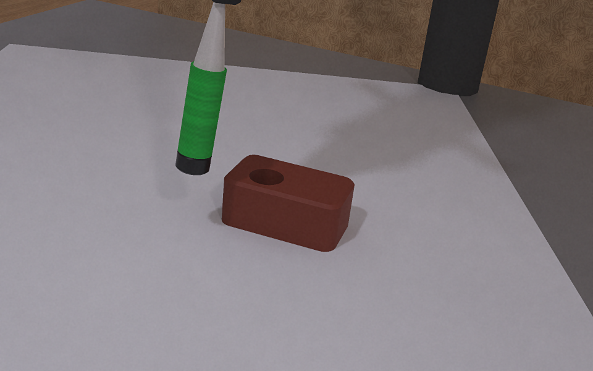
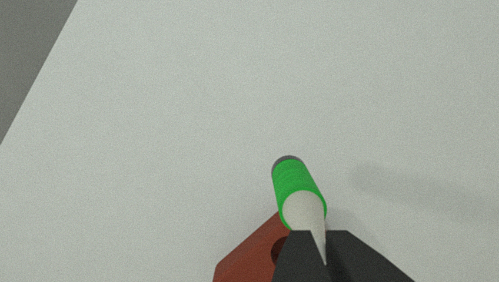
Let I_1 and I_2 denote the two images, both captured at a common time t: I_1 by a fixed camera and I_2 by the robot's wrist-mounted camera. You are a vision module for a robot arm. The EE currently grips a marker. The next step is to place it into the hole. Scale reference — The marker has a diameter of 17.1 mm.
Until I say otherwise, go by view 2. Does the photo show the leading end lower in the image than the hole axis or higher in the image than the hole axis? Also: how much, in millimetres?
higher, 44 mm

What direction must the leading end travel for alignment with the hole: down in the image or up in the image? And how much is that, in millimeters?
down, 44 mm

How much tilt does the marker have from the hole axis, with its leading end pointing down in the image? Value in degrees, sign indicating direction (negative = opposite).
-7

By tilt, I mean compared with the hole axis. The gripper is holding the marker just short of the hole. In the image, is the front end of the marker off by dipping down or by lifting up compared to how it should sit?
up

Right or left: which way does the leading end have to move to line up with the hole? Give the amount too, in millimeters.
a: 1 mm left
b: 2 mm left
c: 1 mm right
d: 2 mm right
d
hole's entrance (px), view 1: (266, 176)
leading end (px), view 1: (192, 168)
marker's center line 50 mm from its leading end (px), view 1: (207, 73)
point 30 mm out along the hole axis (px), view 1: (271, 125)
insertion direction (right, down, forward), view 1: [-0.10, 0.88, 0.46]
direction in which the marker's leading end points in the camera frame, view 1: [-0.21, 0.89, 0.40]
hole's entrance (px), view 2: (289, 253)
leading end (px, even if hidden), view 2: (288, 172)
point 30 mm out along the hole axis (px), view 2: (295, 276)
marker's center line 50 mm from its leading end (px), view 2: (301, 207)
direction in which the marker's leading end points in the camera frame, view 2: [0.00, -0.17, 0.99]
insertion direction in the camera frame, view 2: [0.00, -0.05, 1.00]
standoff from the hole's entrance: 12 mm
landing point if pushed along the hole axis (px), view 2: (286, 168)
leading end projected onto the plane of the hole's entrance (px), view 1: (191, 190)

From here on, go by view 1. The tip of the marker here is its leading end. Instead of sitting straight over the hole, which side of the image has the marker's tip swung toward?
Left
